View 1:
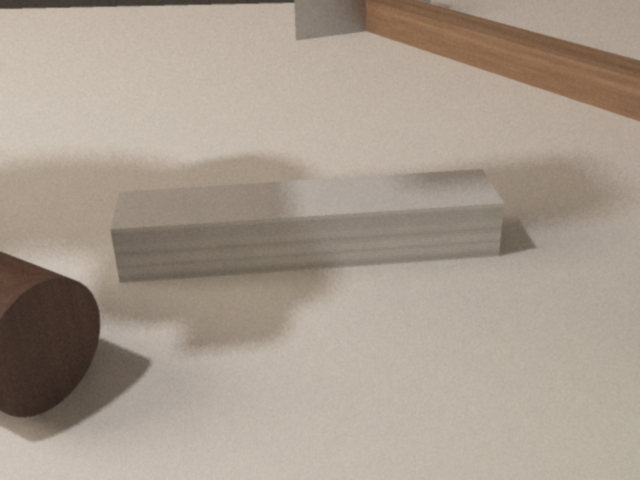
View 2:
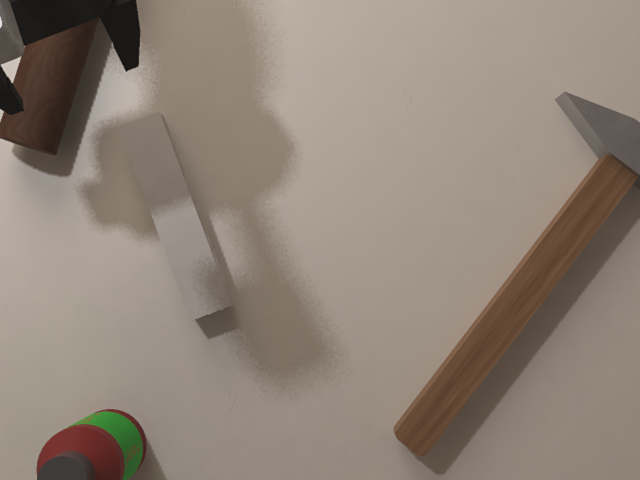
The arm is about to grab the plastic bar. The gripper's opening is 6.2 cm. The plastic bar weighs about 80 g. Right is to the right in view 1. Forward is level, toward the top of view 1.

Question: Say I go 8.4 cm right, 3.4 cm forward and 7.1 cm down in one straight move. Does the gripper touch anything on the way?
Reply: No
